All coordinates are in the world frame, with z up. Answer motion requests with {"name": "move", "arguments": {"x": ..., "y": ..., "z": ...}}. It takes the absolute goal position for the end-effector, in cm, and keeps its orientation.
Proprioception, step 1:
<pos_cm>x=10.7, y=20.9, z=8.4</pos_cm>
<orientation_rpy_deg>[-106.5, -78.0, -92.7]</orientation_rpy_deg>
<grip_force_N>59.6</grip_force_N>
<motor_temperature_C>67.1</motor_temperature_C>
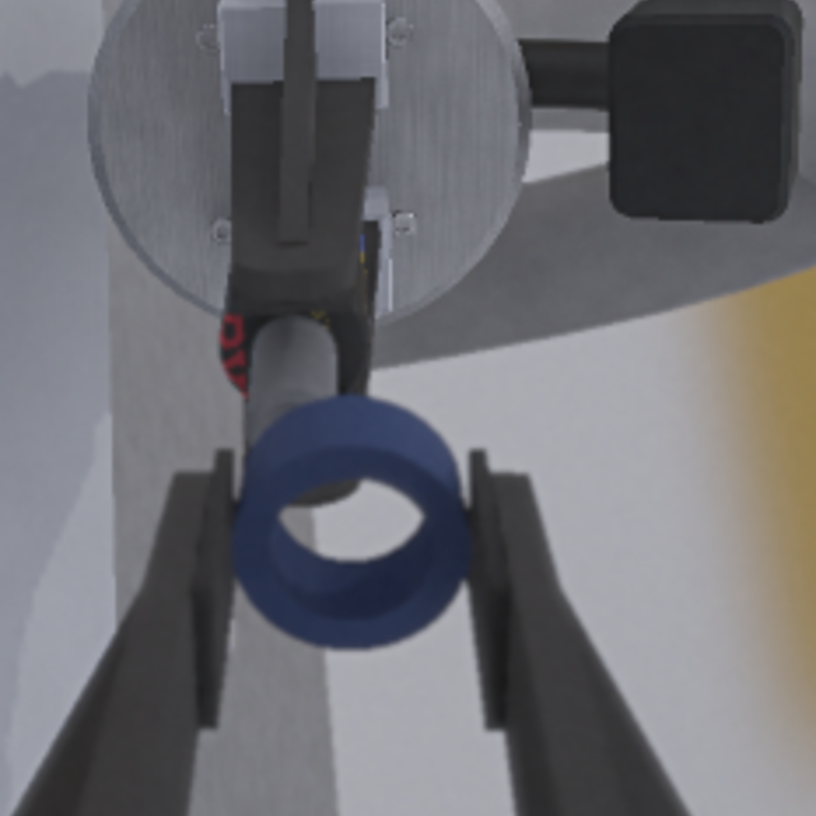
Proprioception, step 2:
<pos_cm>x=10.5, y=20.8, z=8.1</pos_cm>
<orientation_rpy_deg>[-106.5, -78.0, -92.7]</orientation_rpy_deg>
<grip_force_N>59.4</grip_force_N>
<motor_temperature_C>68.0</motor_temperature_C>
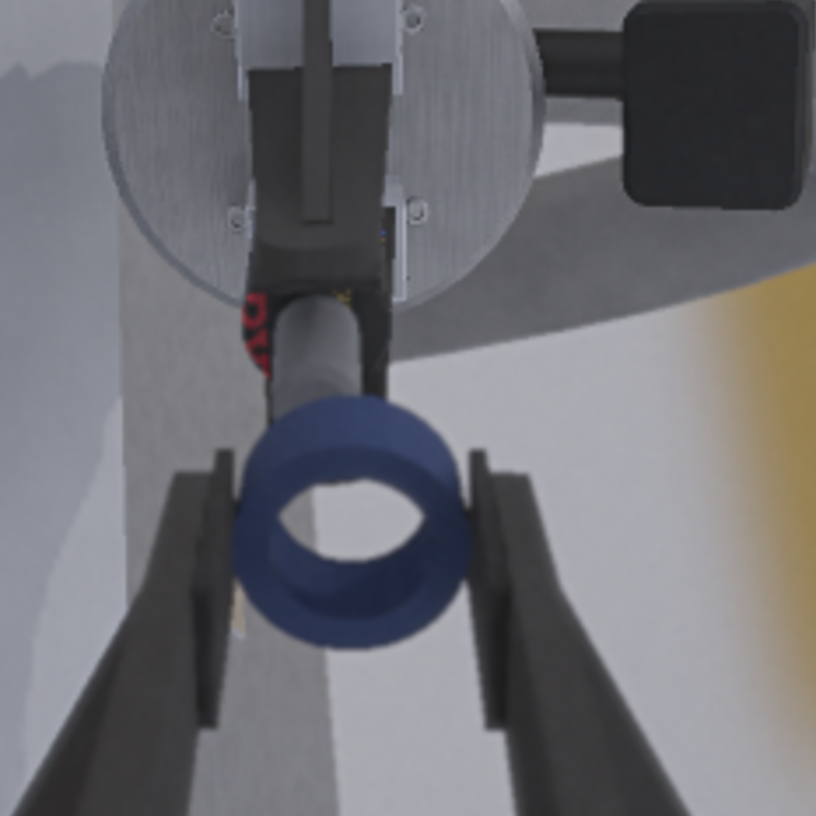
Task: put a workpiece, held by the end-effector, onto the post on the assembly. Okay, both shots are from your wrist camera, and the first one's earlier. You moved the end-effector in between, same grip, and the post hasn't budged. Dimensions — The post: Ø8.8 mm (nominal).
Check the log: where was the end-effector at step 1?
x=10.7, y=20.9, z=8.4
